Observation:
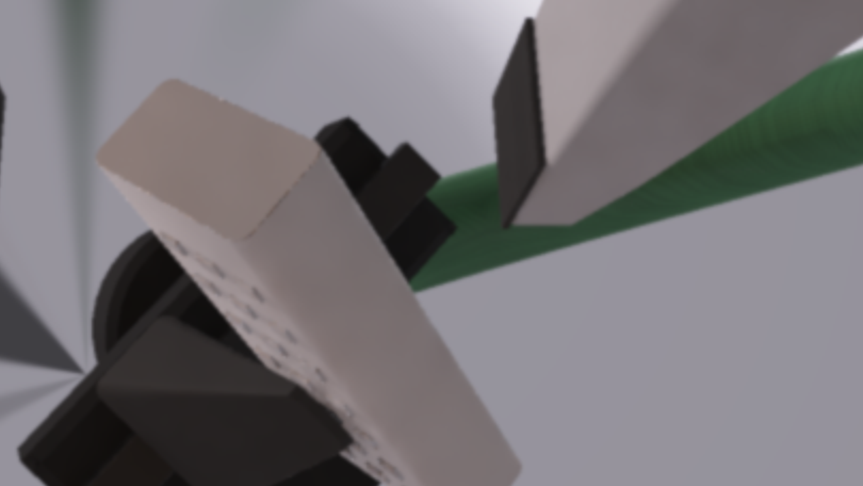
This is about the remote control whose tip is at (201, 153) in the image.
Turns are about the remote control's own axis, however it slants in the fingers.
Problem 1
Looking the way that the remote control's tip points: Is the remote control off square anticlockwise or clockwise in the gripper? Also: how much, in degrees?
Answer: clockwise, 3.5 degrees
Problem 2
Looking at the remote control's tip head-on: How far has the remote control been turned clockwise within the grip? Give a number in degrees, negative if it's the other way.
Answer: -3.5
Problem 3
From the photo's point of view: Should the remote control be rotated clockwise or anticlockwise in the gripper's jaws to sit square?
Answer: clockwise
